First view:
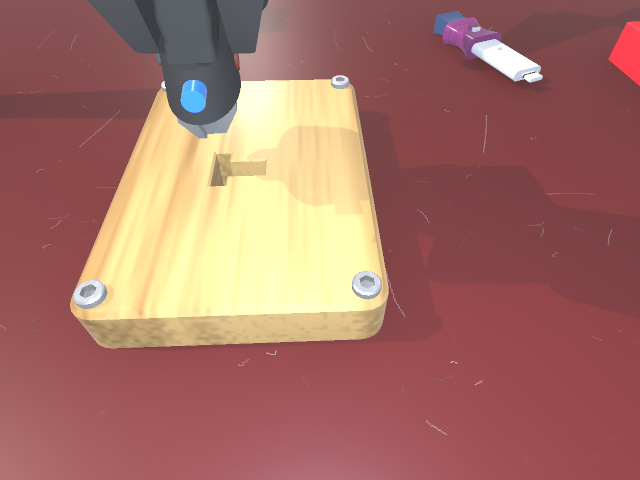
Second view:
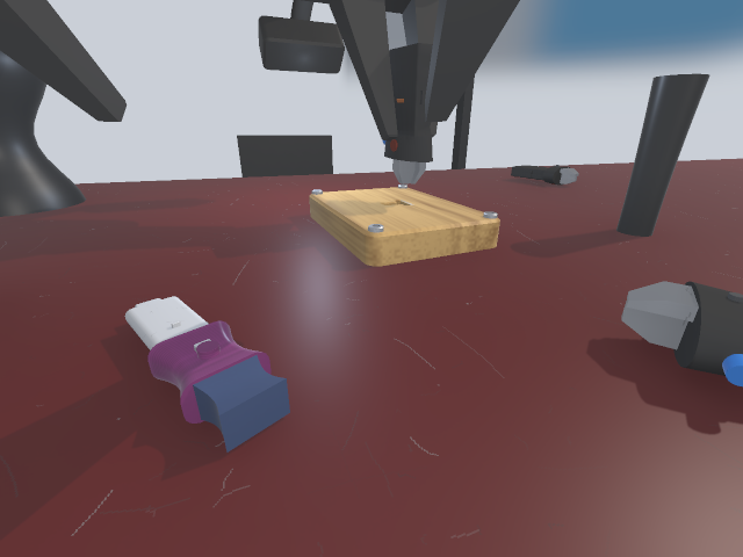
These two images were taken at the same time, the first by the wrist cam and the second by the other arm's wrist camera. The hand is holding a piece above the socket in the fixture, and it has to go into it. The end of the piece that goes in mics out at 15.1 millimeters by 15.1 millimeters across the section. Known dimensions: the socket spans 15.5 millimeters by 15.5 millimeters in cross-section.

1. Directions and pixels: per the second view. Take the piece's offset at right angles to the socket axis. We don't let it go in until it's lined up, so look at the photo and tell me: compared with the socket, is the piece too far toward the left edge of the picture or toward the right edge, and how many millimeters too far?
Toward the right edge, 6.2 mm
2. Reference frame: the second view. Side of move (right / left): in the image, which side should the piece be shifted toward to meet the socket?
Left
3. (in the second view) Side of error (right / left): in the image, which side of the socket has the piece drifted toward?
Right
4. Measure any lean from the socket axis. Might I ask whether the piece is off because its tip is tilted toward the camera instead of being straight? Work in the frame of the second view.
No
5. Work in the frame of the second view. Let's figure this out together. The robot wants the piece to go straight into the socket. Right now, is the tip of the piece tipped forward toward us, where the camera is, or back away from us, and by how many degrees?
Back away from us, 2 degrees.
